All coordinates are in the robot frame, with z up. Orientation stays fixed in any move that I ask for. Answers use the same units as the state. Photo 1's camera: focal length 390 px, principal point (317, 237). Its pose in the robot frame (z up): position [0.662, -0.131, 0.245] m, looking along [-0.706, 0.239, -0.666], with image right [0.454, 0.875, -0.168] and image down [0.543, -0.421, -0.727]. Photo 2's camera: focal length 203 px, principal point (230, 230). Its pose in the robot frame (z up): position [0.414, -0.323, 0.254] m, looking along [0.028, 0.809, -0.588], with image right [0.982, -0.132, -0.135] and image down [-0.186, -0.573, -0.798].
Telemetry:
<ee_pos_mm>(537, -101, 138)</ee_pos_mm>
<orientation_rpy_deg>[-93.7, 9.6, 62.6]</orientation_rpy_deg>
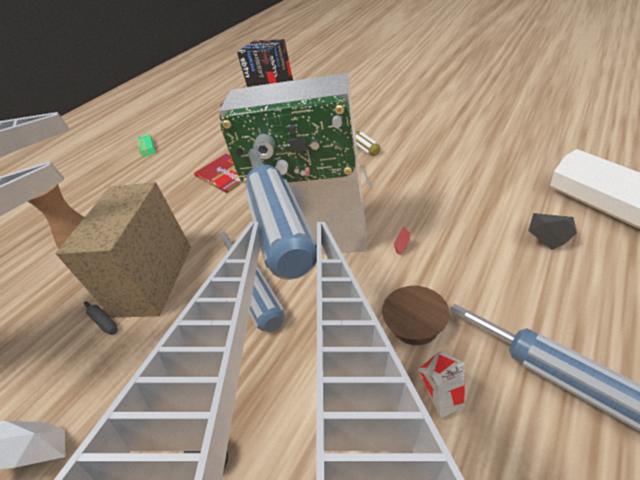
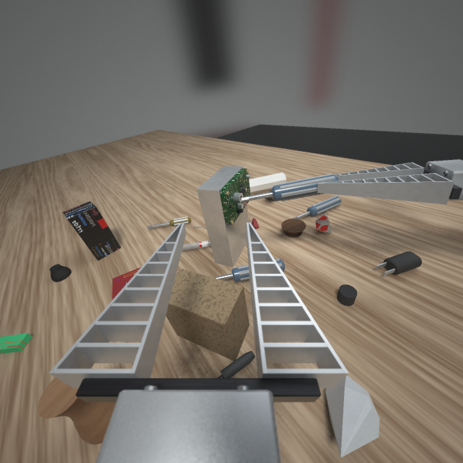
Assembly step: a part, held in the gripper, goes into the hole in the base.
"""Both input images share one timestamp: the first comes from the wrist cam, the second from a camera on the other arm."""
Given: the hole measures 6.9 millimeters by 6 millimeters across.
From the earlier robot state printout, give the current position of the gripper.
(537, -101, 138)
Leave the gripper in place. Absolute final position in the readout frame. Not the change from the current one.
(537, -101, 138)
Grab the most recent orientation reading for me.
[-93.7, 9.6, 62.6]
